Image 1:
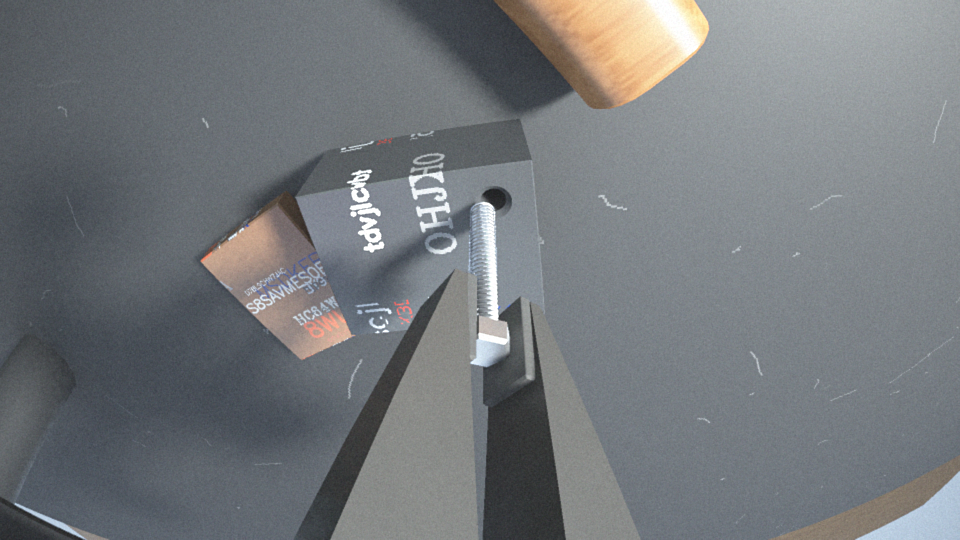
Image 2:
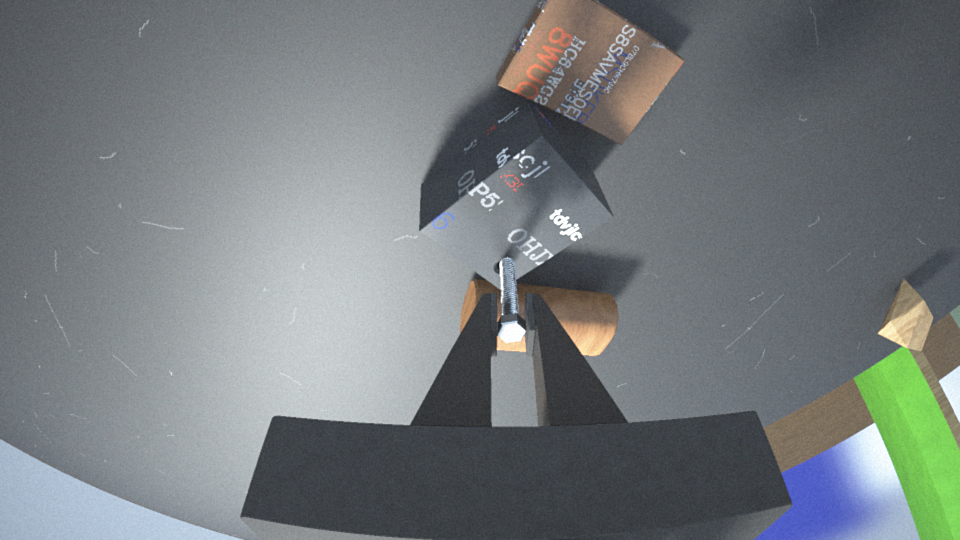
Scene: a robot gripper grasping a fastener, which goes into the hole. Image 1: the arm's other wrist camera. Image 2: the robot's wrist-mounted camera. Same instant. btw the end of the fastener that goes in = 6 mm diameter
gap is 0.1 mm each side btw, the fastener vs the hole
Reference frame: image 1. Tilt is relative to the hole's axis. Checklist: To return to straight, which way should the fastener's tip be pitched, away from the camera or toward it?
The tip should be pitched 10° away from the camera.
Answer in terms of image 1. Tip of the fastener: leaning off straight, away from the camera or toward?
Toward
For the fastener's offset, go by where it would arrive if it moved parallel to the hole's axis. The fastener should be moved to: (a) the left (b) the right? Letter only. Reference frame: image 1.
b
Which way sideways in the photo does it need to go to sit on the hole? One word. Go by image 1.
right
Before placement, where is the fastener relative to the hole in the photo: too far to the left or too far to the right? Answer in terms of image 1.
It's too far to the left.
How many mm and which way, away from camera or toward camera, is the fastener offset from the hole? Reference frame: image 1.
2 mm away from the camera.
